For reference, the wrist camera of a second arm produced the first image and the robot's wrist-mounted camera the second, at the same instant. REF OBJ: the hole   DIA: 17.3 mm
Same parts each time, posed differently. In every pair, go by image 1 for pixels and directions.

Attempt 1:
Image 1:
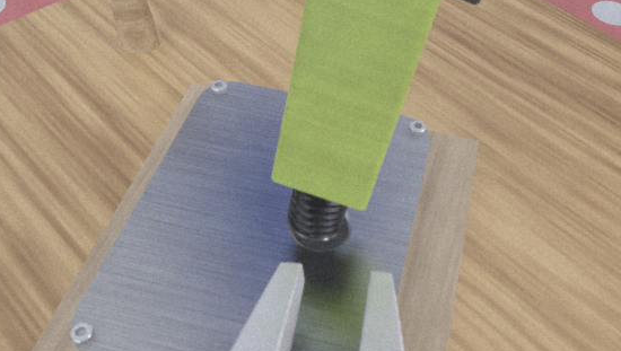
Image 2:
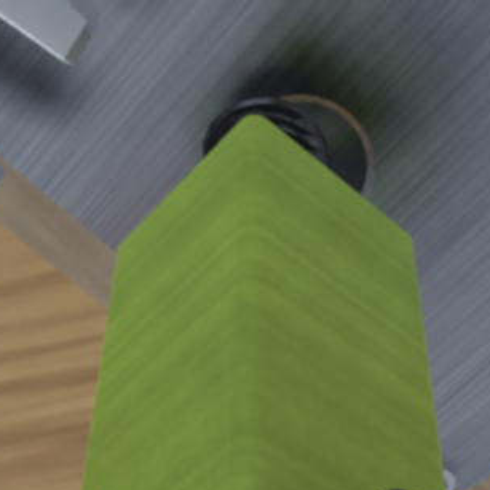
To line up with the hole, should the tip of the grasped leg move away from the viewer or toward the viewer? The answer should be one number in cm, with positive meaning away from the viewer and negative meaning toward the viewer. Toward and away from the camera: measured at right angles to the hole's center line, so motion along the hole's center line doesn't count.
0.57
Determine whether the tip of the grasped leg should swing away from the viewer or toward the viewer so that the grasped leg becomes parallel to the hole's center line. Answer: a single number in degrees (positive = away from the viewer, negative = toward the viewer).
11
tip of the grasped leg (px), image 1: (313, 224)
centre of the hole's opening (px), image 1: (320, 225)

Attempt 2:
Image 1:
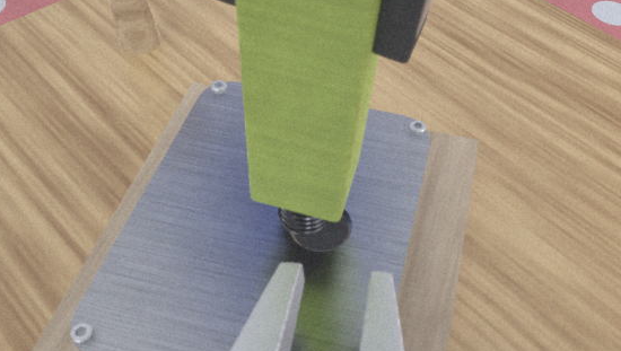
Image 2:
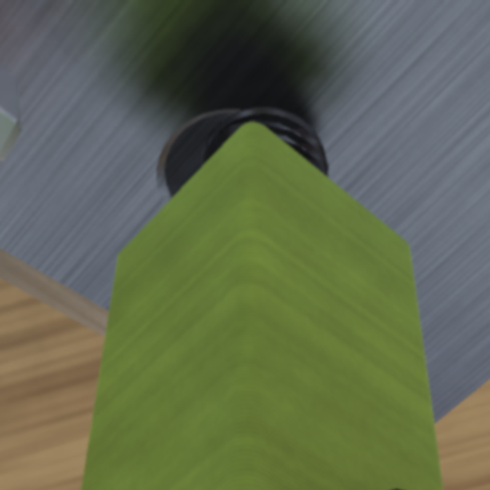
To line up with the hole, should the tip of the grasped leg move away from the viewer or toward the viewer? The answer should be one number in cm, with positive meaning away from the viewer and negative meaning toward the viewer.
-0.22
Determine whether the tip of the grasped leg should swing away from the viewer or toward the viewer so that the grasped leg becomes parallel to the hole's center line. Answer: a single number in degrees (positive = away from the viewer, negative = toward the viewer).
-4
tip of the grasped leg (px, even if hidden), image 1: (304, 215)
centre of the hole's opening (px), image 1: (320, 225)

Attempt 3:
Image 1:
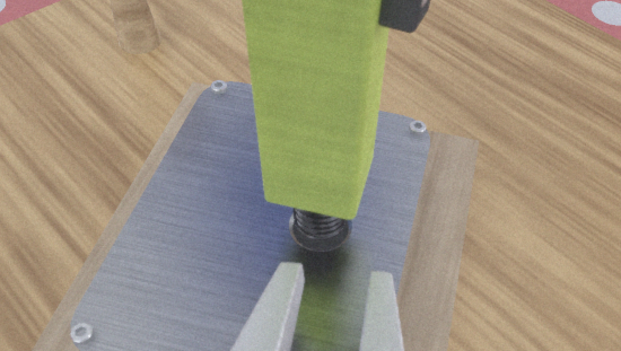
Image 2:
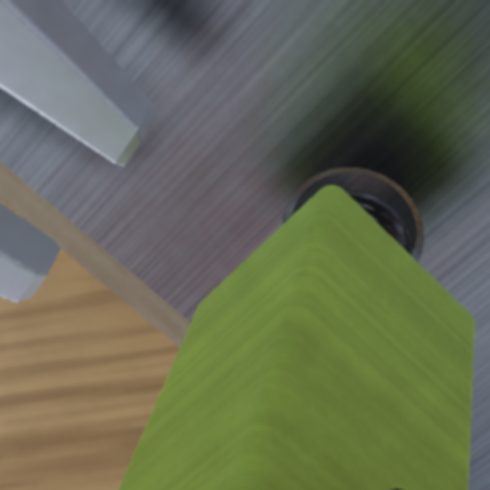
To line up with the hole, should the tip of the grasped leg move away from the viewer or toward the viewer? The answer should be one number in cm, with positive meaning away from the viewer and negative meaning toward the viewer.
-0.02
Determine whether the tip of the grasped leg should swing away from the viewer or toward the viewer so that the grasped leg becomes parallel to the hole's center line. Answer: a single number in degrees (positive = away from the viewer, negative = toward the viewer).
0
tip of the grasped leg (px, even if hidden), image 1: (319, 220)
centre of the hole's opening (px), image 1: (320, 225)
